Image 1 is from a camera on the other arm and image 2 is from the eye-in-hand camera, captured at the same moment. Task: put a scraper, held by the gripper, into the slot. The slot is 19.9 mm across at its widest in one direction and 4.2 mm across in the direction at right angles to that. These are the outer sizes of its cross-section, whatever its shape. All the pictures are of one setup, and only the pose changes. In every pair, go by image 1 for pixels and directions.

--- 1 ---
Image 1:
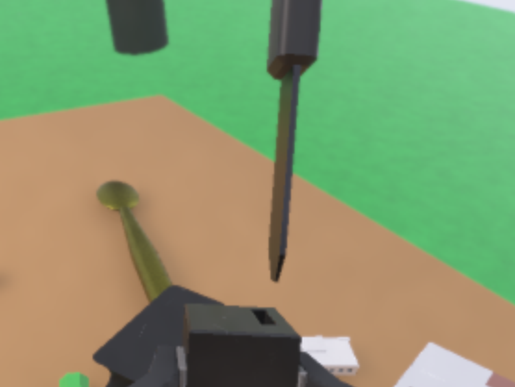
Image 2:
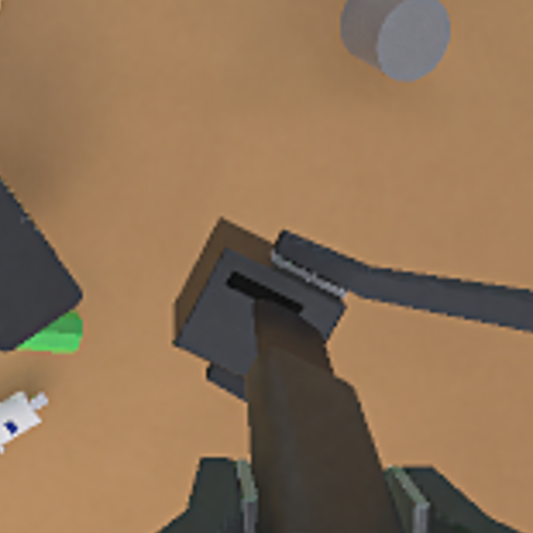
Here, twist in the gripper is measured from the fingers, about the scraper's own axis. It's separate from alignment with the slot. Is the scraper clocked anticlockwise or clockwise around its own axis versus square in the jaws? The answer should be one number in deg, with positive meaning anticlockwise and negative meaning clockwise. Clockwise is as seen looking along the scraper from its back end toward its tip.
-25
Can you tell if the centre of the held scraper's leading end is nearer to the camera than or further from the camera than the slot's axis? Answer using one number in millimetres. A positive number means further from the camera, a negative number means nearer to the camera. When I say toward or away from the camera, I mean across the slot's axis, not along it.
-3.4
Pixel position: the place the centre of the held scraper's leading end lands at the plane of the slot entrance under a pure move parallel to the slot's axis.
(271, 319)

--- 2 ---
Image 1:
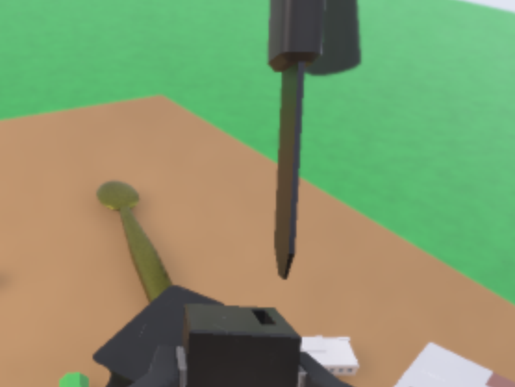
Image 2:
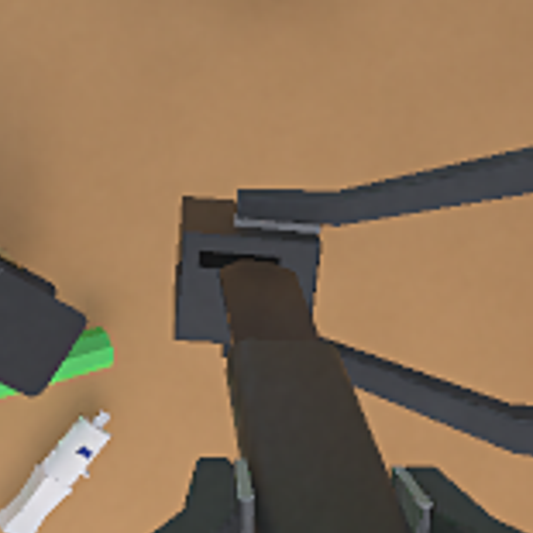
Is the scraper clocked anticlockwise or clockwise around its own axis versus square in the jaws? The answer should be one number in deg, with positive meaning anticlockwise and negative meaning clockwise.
0
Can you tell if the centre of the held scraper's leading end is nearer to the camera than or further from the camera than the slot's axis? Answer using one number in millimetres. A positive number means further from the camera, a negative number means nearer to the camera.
-1.6
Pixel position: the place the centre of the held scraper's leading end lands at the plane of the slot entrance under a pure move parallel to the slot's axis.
(278, 319)
